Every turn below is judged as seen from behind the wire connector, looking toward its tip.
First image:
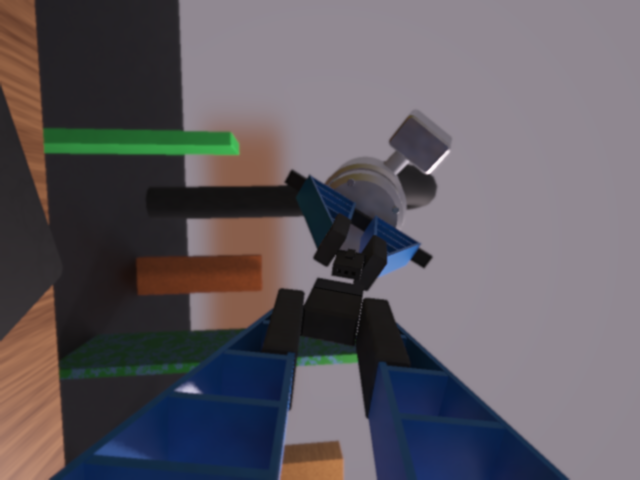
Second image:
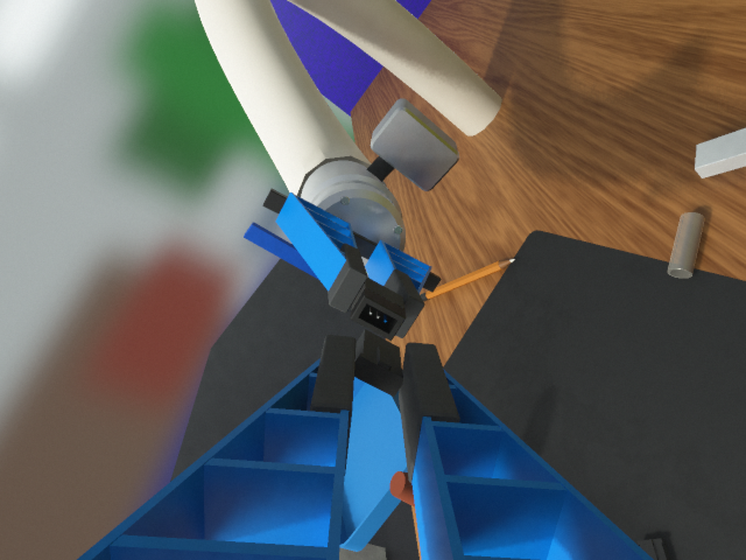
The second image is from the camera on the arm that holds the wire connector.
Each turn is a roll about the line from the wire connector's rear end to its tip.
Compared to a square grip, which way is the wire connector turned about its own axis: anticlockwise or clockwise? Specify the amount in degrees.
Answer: 24° clockwise
